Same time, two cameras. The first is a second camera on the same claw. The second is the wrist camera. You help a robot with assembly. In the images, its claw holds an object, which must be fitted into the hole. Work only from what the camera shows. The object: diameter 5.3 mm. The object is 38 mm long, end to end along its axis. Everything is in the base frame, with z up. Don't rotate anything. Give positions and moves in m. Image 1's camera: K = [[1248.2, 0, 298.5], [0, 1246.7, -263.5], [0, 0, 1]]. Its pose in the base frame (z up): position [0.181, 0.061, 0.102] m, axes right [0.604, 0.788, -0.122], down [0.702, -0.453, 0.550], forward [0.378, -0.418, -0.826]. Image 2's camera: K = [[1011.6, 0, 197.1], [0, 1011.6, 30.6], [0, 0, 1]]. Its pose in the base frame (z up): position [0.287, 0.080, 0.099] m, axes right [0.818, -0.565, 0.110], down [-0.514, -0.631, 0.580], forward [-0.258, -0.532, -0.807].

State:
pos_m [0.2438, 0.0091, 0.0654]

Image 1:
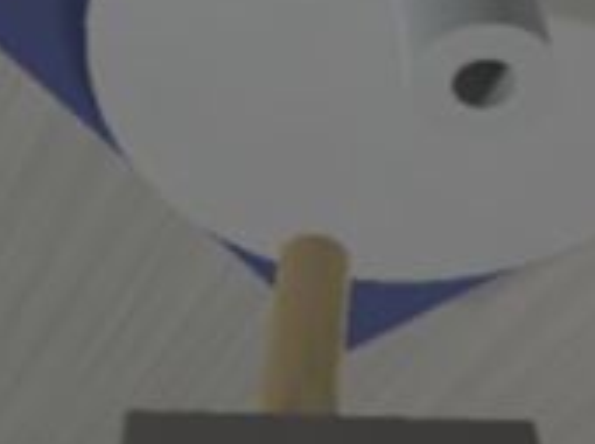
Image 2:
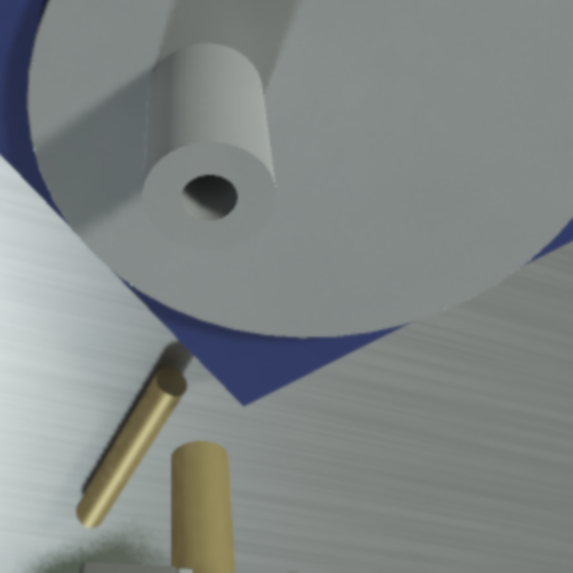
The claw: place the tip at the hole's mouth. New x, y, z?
[0.2535, 0.0175, 0.0450]
